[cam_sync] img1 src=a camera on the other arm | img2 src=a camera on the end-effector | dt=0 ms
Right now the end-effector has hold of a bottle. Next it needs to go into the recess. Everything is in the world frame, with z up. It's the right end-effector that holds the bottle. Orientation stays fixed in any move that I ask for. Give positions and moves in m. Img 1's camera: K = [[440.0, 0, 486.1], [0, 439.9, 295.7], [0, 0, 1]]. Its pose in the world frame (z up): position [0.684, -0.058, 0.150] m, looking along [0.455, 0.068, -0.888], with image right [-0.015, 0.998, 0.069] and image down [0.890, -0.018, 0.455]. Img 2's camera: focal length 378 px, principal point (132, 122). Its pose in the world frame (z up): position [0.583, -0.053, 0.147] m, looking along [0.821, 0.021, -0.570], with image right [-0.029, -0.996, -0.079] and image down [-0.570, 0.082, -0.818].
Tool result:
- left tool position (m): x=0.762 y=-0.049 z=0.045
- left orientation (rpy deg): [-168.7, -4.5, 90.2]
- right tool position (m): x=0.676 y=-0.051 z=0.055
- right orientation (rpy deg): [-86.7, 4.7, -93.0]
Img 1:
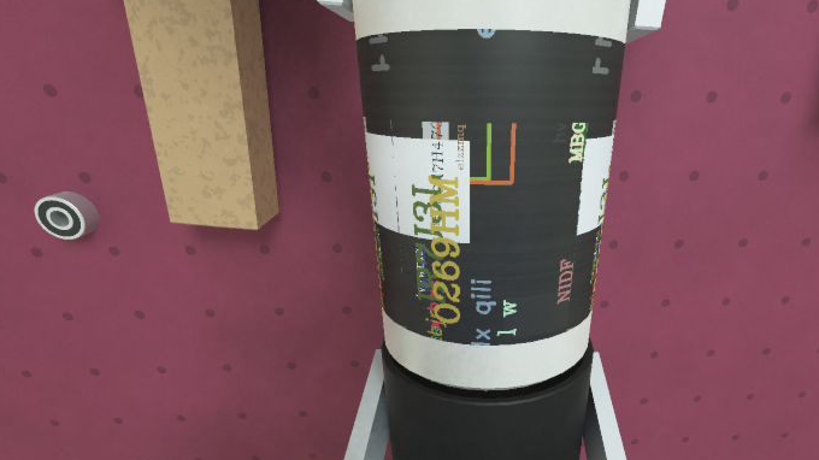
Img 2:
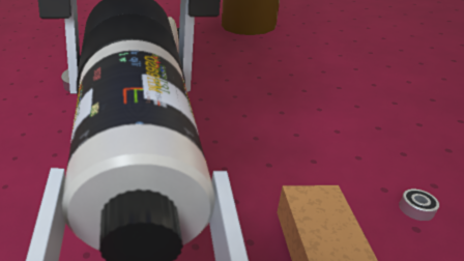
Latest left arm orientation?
[-168.7, -4.5, 90.2]
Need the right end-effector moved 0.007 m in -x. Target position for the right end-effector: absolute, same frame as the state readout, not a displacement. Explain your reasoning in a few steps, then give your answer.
Now at x=0.676 y=-0.051 z=0.055
Move by x=-0.007 y=0.000 z=0.000
x: 0.676 - 0.007 = 0.669
y: -0.051 + 0.000 = -0.051
z: 0.055 + 0.000 = 0.055
Final answer: x=0.669 y=-0.051 z=0.055
